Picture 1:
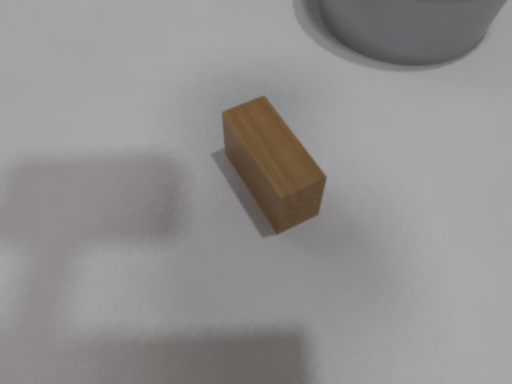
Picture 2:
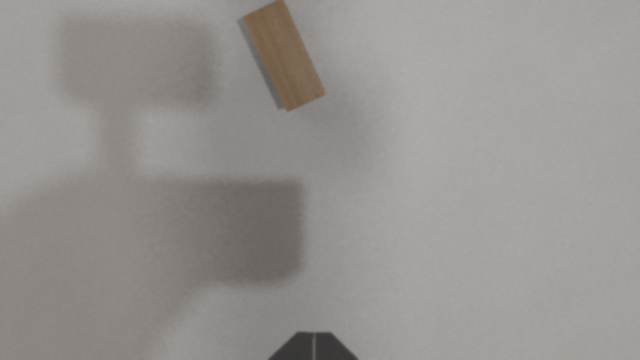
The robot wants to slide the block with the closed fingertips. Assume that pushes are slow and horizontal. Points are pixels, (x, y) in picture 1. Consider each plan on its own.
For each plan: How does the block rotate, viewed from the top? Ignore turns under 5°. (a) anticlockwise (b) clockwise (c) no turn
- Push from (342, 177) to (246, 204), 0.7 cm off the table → b
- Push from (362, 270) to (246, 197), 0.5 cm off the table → b
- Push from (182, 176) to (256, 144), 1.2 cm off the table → b
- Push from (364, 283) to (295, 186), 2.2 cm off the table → c
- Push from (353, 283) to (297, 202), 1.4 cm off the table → c
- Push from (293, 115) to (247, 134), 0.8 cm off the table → a
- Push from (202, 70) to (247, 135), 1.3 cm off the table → c
